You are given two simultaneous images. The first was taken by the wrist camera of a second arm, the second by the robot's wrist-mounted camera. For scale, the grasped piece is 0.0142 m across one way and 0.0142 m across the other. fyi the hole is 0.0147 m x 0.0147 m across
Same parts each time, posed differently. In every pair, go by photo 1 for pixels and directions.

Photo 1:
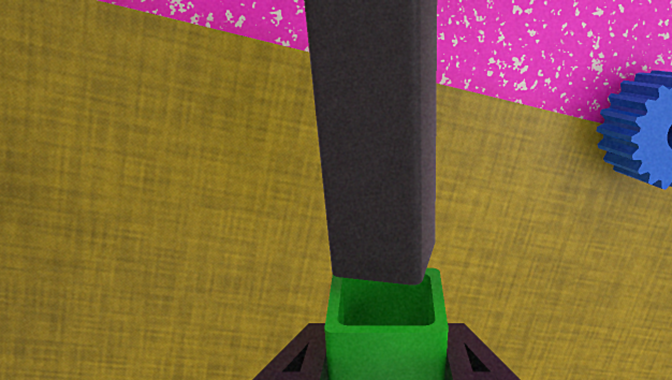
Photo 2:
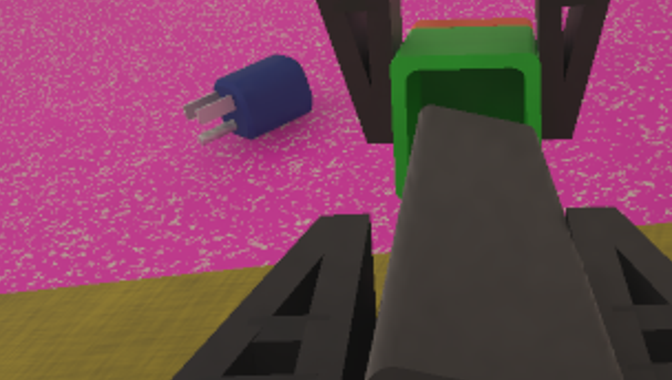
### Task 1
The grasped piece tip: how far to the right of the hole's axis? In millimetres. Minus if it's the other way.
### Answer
-0.1
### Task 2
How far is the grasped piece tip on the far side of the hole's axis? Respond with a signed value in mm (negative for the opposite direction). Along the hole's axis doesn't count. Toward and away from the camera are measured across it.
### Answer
4.3
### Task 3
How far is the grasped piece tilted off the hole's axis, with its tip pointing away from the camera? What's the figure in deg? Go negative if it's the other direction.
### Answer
2
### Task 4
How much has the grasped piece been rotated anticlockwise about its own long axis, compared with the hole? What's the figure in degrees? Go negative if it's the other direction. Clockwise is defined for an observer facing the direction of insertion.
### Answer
-14

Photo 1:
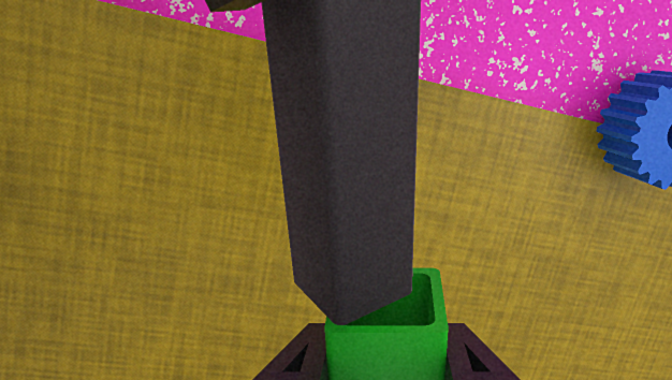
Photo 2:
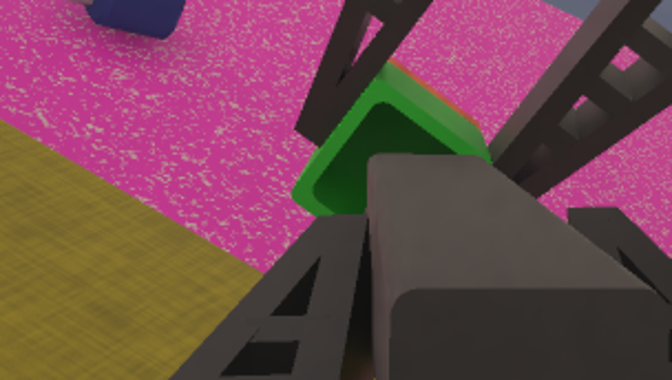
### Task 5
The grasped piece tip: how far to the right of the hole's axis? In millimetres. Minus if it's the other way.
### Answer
-5.3
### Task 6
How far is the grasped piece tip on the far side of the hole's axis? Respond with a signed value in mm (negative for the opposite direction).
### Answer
0.6
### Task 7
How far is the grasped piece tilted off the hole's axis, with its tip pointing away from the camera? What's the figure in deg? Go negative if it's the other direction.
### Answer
6
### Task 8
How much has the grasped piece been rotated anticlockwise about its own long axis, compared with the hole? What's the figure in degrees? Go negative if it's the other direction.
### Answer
36
